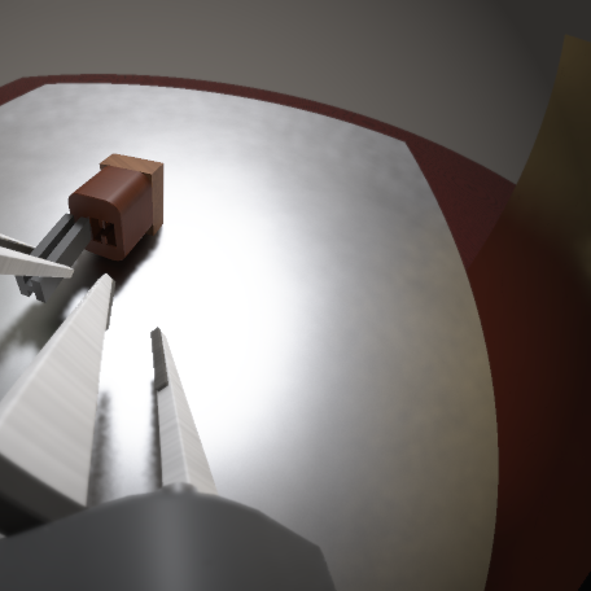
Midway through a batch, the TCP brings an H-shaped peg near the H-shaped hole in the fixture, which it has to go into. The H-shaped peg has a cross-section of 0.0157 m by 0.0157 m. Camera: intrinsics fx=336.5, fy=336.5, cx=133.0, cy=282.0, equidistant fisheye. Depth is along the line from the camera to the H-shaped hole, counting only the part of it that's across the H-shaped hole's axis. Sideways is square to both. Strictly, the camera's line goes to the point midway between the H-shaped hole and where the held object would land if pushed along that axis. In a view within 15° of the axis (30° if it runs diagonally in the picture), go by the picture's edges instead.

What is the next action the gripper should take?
Swing the H-shaped peg's back end 6° toward the top of the picture and 6° to the far side, pivoting on its leading end. Roll it 4° counterclockwise, as seen from its back end. Shift the H-shaped peg 12.2 mm toward the bottom of the picture and 10.4 mm to the near side. Then guide it straight in.

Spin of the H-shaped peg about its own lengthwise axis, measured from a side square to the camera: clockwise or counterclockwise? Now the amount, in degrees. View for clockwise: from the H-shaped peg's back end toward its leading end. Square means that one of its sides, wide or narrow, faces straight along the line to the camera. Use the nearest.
counterclockwise, 34°
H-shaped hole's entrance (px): (102, 232)
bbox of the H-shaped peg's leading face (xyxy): [65, 213, 90, 238]
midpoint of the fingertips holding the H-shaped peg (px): (53, 262)
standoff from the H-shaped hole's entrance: 1.4 mm
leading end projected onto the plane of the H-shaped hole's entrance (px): (79, 225)
